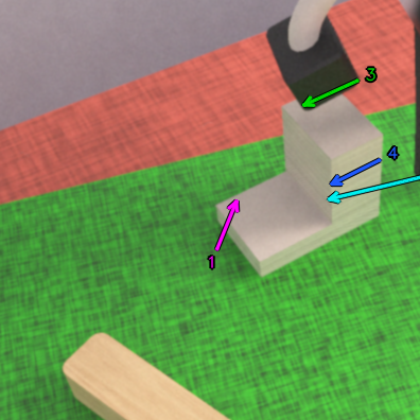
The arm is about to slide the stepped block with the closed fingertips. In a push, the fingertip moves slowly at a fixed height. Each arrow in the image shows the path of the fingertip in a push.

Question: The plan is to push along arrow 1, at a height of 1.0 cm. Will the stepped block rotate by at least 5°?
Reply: Yes.
